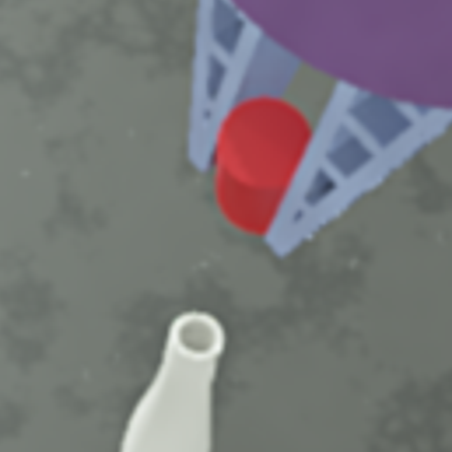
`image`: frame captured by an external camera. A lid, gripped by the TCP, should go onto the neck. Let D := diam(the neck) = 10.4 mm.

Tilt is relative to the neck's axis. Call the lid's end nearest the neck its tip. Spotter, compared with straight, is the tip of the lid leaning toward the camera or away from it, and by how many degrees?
Away from the camera, 17°
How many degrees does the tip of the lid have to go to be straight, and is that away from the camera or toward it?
17°, toward the camera
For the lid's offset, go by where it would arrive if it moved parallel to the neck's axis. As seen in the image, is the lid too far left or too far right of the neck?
Too far right
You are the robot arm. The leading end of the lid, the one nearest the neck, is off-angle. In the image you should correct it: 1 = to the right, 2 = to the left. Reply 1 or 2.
2
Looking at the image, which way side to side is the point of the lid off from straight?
Right
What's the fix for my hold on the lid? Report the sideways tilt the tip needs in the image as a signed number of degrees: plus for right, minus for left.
-4°
